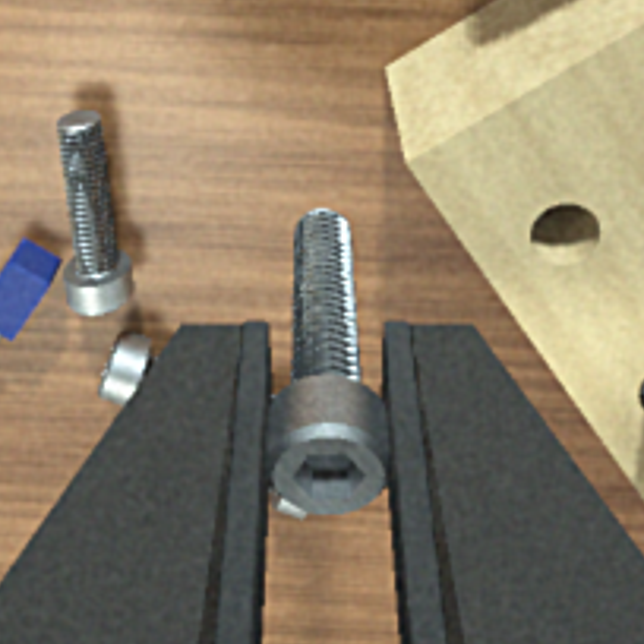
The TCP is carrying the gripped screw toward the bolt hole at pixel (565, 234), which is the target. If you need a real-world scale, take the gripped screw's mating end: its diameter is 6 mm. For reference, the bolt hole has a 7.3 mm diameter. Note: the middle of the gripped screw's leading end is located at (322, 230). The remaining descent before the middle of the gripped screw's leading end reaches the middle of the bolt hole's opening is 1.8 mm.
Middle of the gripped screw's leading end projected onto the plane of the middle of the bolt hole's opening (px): (322, 221)
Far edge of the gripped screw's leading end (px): (329, 252)
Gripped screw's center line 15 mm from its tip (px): (325, 344)
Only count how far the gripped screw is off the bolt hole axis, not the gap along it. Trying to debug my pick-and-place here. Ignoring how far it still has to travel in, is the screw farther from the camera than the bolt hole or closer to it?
Closer
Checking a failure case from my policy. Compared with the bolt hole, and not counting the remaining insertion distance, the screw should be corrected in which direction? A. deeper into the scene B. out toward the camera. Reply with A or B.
A
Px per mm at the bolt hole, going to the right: 9.7
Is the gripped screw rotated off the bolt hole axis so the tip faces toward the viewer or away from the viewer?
Toward
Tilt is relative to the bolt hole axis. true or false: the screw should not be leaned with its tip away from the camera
false
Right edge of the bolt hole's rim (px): (600, 226)
